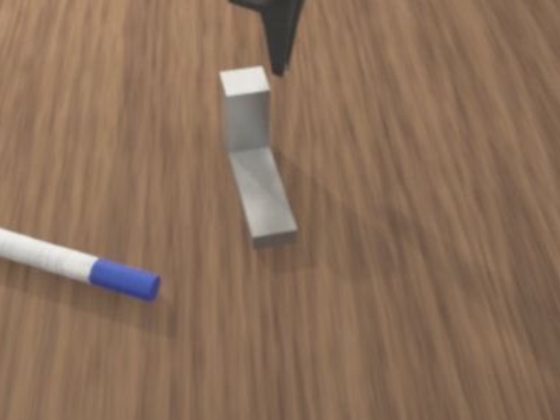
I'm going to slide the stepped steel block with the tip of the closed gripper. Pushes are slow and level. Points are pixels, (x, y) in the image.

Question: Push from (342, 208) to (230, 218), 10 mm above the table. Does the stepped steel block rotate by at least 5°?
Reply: Yes
